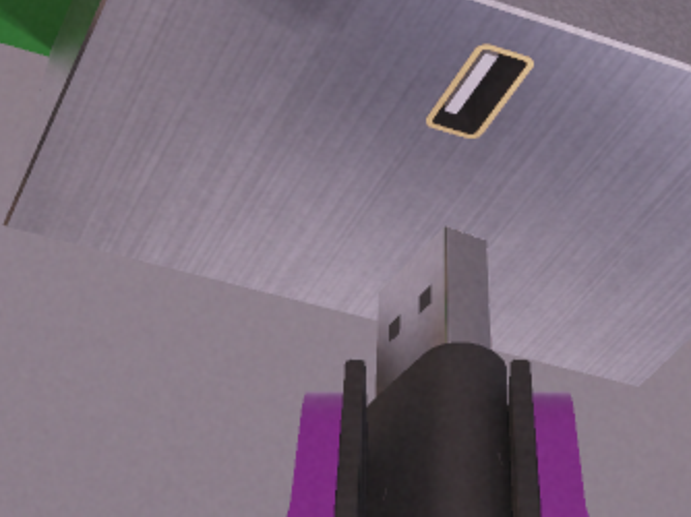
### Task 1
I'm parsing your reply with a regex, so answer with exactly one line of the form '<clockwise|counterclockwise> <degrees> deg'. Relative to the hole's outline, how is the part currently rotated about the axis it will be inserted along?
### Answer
clockwise 6 deg

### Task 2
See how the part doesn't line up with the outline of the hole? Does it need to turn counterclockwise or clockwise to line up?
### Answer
counterclockwise

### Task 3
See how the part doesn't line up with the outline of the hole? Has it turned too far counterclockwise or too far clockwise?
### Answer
clockwise

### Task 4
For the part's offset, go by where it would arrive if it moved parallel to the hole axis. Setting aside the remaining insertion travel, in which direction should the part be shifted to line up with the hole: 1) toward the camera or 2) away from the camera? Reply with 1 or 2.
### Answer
2

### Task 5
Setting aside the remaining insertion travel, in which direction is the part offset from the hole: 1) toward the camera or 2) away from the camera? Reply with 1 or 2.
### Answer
1

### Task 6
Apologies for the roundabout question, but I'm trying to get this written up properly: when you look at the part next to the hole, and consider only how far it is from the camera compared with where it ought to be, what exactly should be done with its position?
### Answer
Move it farther from the camera

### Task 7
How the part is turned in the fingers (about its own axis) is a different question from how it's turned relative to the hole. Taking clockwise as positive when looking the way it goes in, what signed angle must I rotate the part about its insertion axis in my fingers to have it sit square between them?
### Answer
-31°

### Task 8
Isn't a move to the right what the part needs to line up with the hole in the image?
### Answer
Yes

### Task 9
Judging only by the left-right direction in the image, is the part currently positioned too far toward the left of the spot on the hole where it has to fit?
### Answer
Yes
